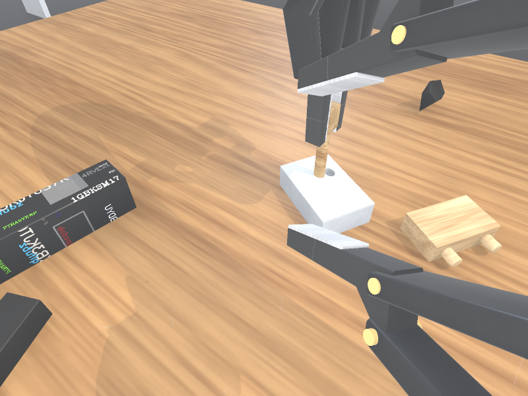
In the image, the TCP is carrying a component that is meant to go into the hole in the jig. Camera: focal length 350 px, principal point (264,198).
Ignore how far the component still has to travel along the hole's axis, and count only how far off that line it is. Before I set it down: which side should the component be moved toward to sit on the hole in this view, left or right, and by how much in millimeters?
Right, 7.9 millimeters
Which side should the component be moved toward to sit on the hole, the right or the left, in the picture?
right
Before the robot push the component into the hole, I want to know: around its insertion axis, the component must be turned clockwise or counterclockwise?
Clockwise
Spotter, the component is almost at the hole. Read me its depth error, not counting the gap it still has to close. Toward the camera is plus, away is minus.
+5.3 mm
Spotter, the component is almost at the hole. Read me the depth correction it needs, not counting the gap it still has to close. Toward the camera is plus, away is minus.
-5.3 mm
